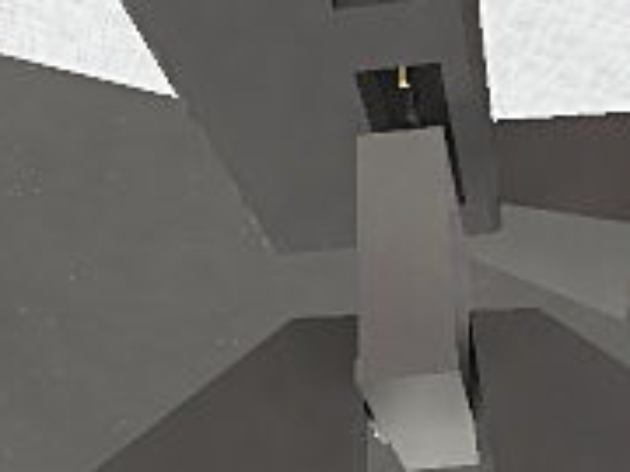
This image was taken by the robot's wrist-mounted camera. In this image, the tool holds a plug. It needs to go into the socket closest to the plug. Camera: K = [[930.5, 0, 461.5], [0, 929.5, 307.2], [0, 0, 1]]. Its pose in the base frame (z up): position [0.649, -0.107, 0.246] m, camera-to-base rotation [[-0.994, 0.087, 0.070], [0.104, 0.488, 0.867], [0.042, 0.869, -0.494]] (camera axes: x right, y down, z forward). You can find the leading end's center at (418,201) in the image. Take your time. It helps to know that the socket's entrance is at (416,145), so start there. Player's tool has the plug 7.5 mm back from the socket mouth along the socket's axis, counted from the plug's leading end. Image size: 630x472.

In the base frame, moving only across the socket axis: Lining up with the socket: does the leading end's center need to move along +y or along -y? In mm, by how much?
0.0 mm

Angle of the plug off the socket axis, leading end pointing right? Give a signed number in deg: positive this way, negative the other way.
0

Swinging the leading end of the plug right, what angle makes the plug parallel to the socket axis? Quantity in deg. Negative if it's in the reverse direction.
0

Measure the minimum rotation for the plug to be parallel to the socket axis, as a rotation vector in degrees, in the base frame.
[0, 0, 0]

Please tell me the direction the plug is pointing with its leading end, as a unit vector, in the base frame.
[0.01, -0.07, -1.00]

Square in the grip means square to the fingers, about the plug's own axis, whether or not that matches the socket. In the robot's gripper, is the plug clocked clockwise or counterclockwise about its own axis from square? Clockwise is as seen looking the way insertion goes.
Counterclockwise

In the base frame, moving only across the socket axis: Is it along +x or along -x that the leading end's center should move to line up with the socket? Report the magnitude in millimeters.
0.0 mm

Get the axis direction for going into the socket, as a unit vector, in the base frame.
[0.01, -0.07, -1.00]
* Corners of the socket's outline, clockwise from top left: (353,72), (440,62), (466,204), (397,211)
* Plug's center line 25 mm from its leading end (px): (428,415)
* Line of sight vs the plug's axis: 58 degrees
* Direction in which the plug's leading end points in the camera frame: [-0.06, -0.90, 0.43]
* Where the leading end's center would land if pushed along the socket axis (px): (416,145)
